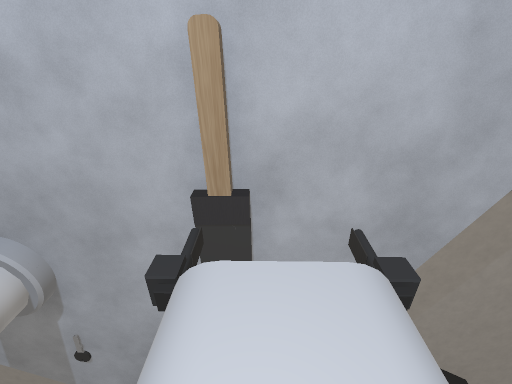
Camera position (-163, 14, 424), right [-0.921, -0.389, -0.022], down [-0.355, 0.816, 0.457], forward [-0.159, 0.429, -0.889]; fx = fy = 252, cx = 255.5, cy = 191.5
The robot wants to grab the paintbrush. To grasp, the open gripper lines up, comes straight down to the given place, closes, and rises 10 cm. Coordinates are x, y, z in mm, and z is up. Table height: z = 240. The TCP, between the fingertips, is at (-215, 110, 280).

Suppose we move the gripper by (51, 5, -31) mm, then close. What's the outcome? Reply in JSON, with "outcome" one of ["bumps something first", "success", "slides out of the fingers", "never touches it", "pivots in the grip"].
{"outcome": "success"}

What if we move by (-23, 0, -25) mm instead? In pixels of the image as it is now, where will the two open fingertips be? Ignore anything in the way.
(236, 225) and (365, 226)

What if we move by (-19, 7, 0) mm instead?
(225, 250) and (367, 251)

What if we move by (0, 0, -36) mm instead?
(212, 208) and (336, 209)
